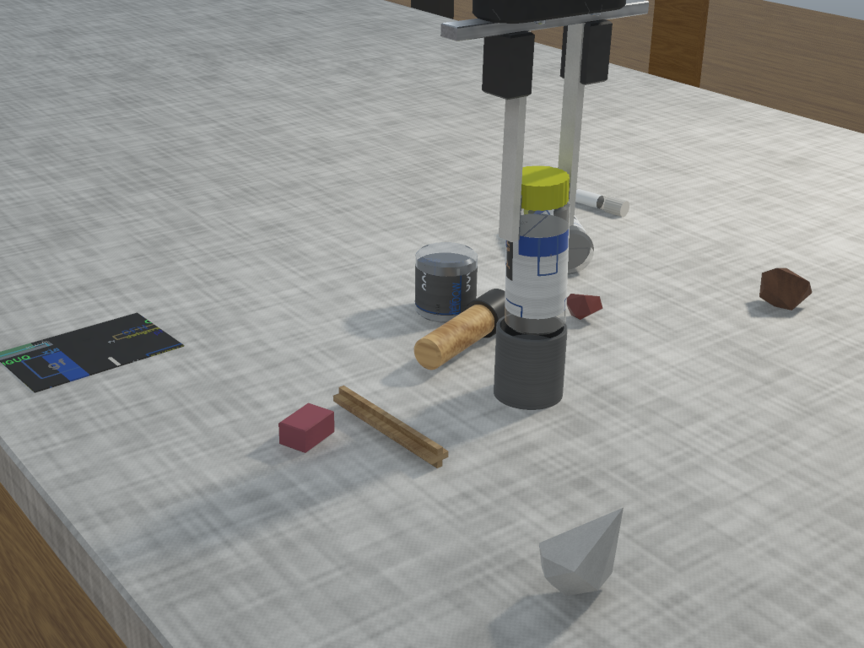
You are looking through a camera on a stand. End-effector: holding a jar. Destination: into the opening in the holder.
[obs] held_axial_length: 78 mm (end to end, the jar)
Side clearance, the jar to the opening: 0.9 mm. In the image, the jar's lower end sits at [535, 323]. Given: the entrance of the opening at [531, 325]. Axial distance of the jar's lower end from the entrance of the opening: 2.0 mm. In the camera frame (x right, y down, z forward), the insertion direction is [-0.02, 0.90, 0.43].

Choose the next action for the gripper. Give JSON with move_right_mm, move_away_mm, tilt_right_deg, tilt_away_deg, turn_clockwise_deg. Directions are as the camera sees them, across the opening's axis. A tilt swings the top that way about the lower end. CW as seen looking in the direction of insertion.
{"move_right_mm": -1.6, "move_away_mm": 0.9, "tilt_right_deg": 2, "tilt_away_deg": 2, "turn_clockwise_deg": 0}
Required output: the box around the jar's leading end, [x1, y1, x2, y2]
[508, 311, 561, 335]
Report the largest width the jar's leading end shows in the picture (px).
53 px
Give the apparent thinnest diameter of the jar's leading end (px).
24 px
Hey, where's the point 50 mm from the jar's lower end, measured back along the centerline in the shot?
[537, 230]
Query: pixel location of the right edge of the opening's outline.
[563, 327]
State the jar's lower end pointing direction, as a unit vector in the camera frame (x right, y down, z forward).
[0.02, 0.89, 0.45]
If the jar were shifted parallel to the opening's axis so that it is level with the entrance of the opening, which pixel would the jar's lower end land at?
[534, 326]
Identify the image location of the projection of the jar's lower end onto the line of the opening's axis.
[532, 322]
